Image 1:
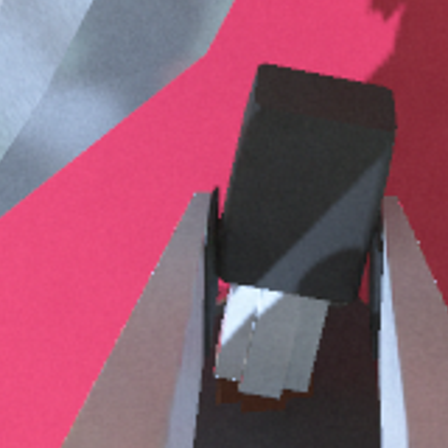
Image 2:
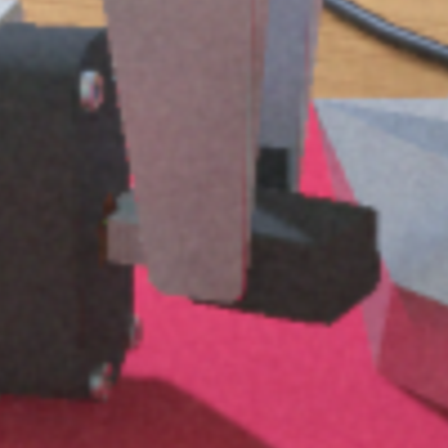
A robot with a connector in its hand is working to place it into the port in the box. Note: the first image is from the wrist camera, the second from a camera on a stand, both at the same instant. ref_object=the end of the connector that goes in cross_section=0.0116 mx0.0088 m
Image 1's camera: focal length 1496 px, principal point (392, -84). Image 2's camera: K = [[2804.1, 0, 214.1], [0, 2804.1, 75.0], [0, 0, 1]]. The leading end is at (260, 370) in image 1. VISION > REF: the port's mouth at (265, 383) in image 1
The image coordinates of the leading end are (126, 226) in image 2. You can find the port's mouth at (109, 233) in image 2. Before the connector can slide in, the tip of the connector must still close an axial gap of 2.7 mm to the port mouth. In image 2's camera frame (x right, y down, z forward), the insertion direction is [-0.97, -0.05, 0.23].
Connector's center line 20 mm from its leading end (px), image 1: (294, 230)
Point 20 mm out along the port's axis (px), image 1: (252, 241)
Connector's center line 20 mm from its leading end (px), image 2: (243, 247)
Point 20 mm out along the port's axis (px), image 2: (239, 242)
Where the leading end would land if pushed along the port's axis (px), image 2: (109, 225)
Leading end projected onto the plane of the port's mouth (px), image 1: (262, 389)
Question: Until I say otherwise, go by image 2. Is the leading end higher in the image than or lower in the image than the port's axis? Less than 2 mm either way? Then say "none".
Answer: none
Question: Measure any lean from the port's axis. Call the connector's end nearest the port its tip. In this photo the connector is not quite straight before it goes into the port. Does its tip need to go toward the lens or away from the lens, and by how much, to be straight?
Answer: Toward the lens, 15°
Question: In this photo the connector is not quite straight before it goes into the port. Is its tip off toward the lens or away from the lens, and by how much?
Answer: Away from the lens, 15°
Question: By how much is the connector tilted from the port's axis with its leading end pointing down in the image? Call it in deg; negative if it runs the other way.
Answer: -5
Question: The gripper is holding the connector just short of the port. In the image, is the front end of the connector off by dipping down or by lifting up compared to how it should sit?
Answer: up
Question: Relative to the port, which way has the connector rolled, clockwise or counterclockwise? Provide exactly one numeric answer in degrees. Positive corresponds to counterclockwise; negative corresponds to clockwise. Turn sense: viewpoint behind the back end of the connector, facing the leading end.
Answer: 0
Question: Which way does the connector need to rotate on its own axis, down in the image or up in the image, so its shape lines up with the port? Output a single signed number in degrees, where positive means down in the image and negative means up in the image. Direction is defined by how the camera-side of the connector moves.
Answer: 0
